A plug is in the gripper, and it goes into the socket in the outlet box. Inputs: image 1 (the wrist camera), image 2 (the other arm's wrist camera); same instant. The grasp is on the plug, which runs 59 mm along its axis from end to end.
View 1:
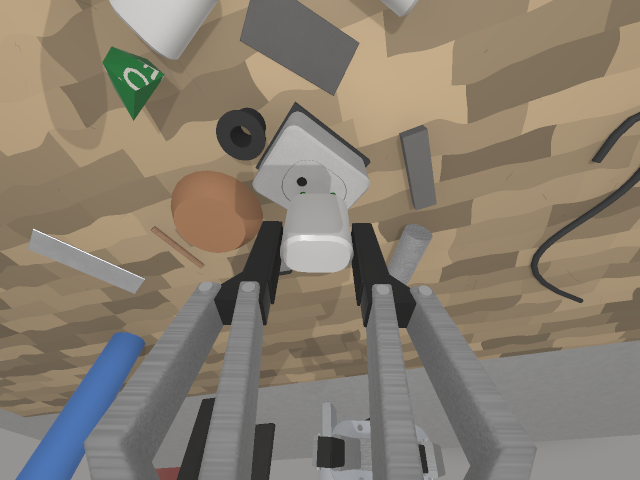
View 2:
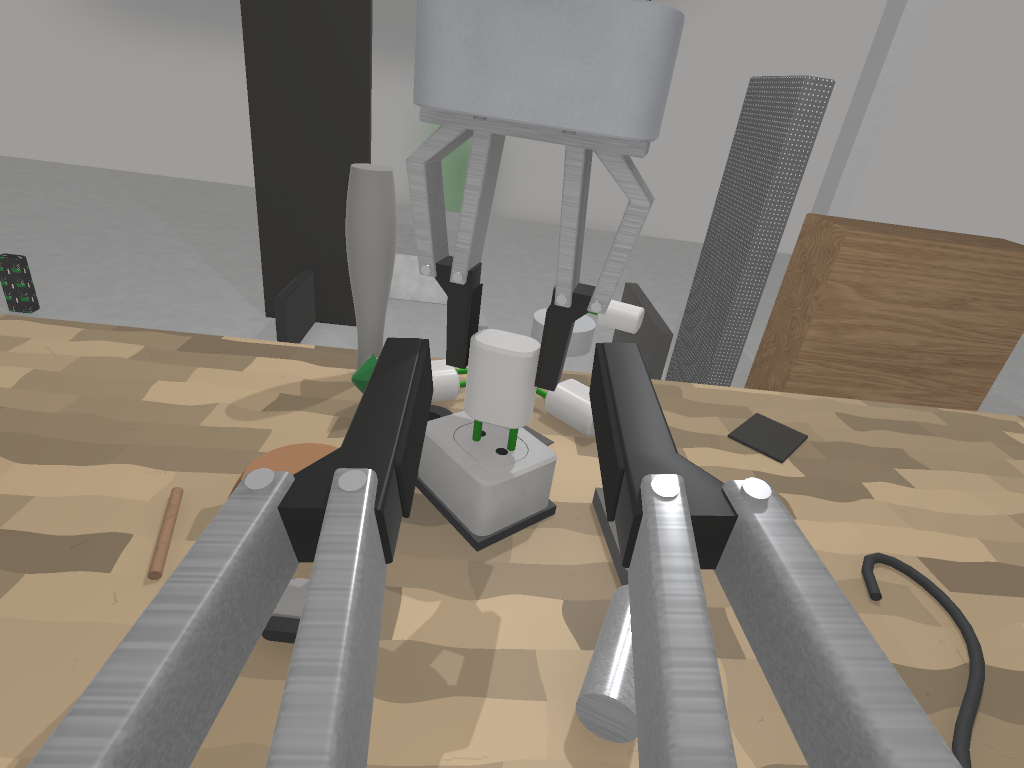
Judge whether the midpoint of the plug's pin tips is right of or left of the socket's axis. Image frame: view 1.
right

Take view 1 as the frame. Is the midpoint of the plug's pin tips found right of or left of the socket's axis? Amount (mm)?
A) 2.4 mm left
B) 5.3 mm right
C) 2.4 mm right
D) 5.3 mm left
C

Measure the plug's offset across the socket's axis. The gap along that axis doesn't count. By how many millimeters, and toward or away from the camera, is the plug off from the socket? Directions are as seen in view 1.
2.7 mm away from the camera.

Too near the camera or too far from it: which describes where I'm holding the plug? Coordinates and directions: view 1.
Too far from it.

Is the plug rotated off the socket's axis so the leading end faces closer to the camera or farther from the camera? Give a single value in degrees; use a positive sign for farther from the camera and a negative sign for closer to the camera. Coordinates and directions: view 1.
0

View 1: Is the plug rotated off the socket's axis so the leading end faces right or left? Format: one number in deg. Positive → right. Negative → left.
0

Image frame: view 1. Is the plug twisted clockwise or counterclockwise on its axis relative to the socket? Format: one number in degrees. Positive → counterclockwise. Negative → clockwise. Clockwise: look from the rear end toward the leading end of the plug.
35

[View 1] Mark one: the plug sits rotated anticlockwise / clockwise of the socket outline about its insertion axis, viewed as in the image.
anticlockwise
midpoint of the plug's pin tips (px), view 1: [317, 194]
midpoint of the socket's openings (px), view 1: [314, 190]
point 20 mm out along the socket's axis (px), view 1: [313, 206]
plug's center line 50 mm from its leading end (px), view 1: [316, 244]
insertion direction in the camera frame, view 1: [0.00, -0.63, 0.78]
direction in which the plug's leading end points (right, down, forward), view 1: [0.00, -0.63, 0.78]
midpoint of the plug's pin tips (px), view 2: [493, 444]
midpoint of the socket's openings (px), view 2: [490, 442]
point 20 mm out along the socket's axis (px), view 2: [494, 409]
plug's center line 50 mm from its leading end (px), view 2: [505, 358]
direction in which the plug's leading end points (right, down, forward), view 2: [-0.13, 0.88, 0.46]
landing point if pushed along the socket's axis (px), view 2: [493, 446]
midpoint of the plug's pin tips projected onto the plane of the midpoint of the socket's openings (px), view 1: [317, 193]
